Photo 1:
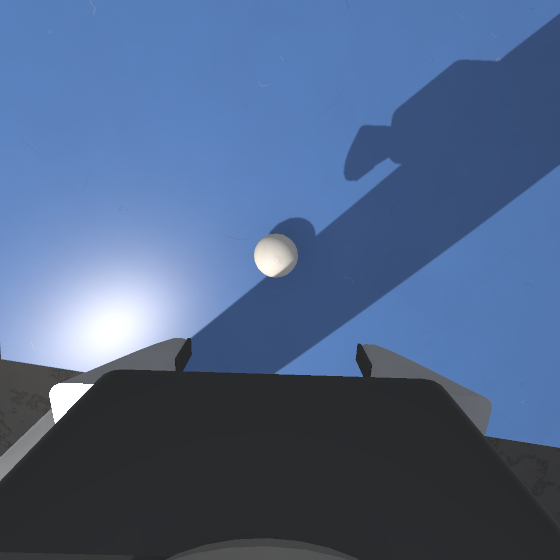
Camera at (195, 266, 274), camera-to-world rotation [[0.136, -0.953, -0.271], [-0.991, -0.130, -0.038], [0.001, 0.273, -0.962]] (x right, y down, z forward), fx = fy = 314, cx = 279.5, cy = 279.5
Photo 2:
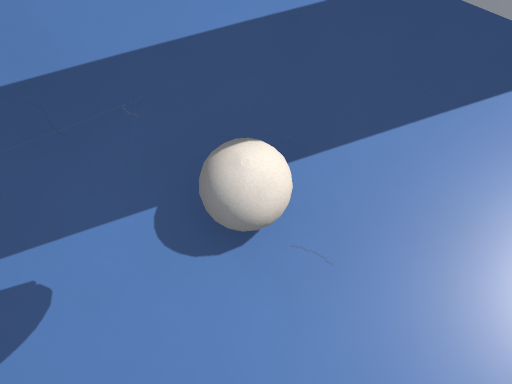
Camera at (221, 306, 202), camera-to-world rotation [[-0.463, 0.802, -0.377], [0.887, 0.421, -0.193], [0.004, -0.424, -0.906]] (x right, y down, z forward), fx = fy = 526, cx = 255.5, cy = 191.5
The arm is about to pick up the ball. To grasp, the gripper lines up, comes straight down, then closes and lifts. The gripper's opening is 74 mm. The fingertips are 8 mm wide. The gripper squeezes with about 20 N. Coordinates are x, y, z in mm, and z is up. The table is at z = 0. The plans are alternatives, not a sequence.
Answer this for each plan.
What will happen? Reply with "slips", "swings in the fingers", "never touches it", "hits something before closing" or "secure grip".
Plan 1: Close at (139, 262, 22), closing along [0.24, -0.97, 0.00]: secure grip
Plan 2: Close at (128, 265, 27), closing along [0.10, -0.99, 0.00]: slips
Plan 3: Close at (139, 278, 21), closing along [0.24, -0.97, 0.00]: secure grip
